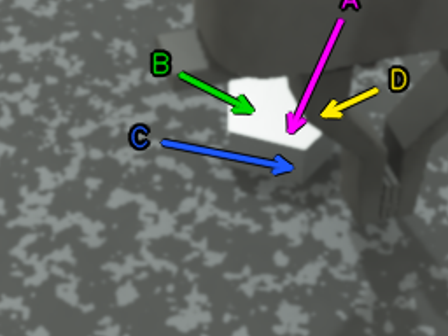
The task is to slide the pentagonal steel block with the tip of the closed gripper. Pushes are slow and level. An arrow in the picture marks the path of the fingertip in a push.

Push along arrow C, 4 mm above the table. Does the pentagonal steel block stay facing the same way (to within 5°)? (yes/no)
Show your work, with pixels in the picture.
The push goes from (163, 142) to (289, 167).
In the picture, it goes mostly right.
The center of mass is at (281, 123). Projected to the push's height, it's at (280, 130).
The push's line passes below the center of mass.
Pushing right, below the center of mass, turns it counterclockwise.
Answer: no
